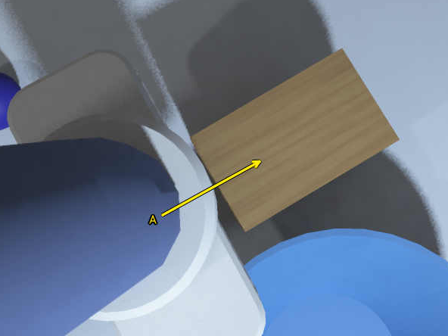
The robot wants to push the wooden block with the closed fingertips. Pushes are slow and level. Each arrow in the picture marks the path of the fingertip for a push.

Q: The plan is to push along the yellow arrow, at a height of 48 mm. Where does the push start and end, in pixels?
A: From (162, 215) to (259, 161)

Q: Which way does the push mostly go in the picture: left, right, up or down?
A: right

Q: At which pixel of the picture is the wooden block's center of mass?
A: (286, 147)

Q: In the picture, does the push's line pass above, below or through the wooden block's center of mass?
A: Through it

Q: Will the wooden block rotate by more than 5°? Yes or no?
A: No
